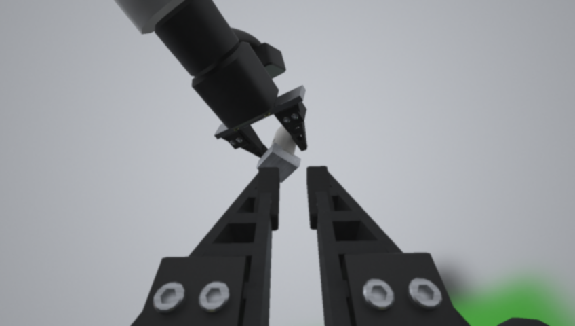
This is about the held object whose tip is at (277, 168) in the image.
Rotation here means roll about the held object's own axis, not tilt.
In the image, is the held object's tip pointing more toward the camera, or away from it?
Toward
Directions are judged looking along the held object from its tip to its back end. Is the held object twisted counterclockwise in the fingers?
Yes
